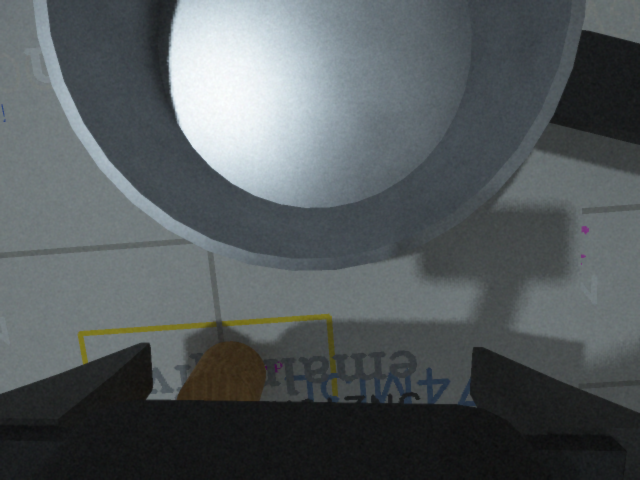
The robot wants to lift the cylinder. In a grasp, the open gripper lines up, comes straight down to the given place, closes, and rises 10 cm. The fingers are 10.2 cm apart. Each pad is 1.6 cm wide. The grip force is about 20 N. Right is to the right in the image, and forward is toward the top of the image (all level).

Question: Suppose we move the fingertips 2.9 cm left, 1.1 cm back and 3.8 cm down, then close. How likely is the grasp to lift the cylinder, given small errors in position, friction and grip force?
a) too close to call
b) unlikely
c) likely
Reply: a

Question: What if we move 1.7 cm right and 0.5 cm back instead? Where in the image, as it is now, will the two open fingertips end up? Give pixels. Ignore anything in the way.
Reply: (205, 381) and (524, 386)

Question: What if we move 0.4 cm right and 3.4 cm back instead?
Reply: (169, 459) and (476, 465)
